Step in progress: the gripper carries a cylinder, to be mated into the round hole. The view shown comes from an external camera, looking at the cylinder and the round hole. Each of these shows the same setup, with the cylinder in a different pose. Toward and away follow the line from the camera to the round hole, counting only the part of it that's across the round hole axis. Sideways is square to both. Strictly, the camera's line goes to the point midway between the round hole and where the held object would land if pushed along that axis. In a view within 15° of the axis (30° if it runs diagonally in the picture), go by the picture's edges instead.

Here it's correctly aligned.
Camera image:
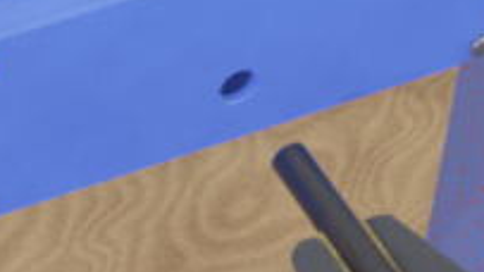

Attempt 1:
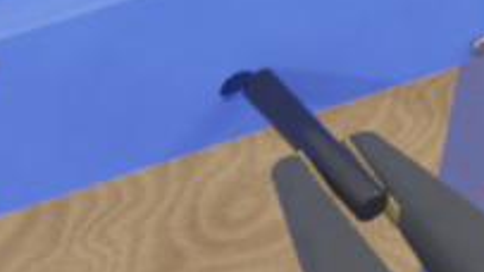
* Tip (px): (257, 82)

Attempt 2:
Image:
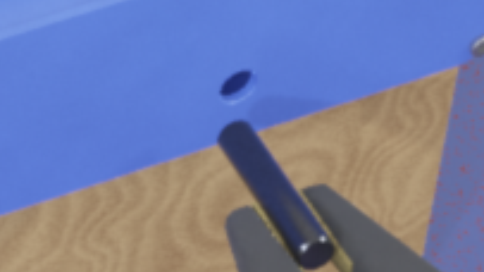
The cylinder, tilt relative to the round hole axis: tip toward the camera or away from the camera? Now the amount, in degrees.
Away, 10°
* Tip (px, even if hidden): (234, 134)

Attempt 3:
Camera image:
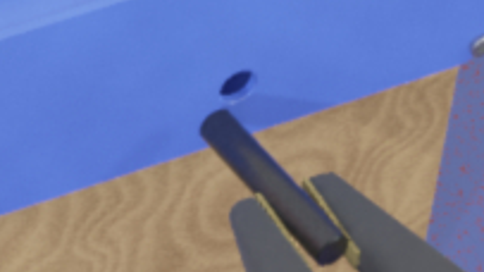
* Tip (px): (213, 122)

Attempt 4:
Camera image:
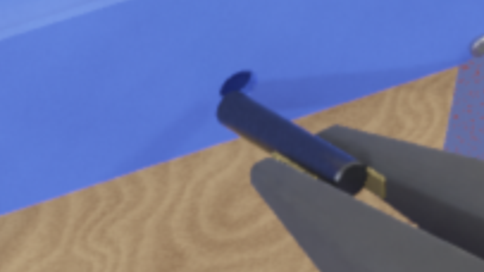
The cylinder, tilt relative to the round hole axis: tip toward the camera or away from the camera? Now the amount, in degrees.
Away, 13°
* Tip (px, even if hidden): (231, 108)

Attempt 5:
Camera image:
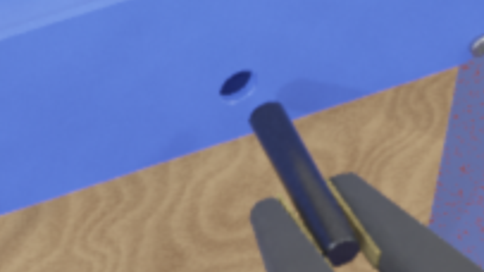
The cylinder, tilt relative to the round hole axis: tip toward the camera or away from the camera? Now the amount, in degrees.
Away, 5°
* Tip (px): (265, 114)

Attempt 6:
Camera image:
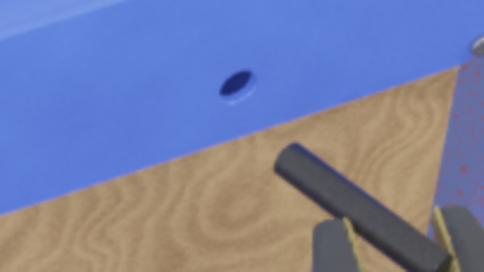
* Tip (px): (285, 157)

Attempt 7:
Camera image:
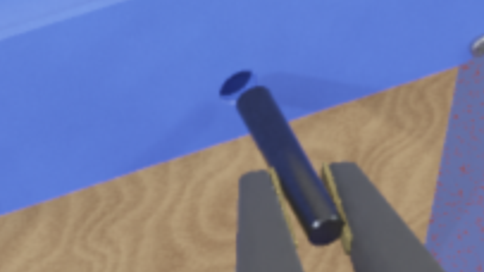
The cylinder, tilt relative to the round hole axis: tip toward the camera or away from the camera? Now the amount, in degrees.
Away, 7°
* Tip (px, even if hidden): (253, 99)
